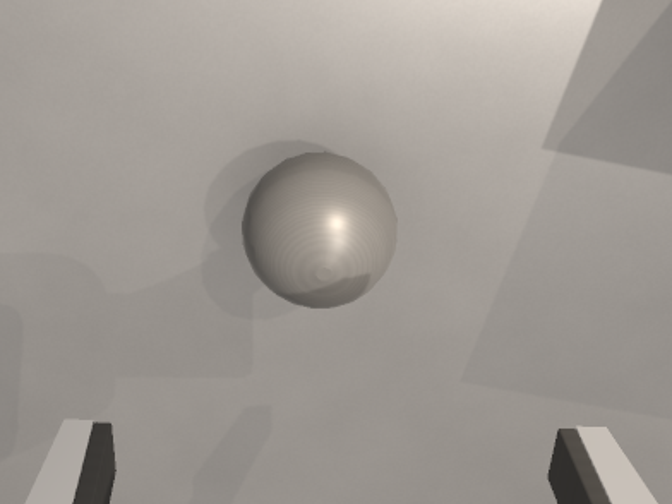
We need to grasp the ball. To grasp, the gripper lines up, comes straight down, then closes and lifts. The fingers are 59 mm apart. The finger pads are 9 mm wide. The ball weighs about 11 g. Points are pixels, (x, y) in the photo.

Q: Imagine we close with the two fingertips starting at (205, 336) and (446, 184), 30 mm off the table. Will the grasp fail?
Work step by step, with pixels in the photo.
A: Way in: clear.
The fingers overlap it by 3 mm from their tips.
They meet a corner or a slope.
That's too steep for friction to hold.
Answer: Yes
